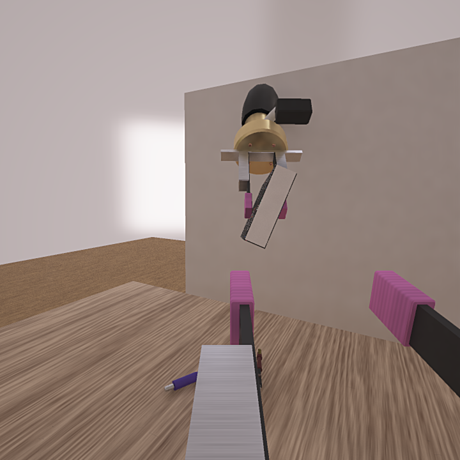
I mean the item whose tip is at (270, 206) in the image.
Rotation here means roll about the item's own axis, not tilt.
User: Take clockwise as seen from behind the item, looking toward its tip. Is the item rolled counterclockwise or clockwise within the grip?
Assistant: Counterclockwise
